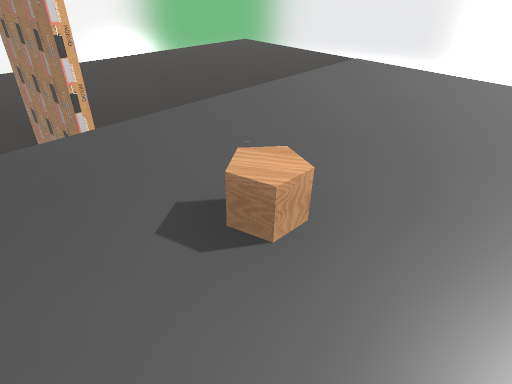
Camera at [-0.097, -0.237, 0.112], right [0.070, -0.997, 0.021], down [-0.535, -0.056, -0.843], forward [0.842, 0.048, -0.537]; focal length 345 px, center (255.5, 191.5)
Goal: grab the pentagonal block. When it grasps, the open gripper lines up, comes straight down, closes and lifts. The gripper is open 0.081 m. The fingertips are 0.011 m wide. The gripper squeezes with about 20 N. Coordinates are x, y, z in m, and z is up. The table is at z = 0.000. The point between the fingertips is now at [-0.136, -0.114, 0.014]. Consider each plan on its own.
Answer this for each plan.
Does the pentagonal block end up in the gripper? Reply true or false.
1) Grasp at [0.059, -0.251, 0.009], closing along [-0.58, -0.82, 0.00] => true
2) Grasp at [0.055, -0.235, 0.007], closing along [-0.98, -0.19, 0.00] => true
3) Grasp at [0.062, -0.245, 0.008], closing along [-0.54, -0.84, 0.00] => true
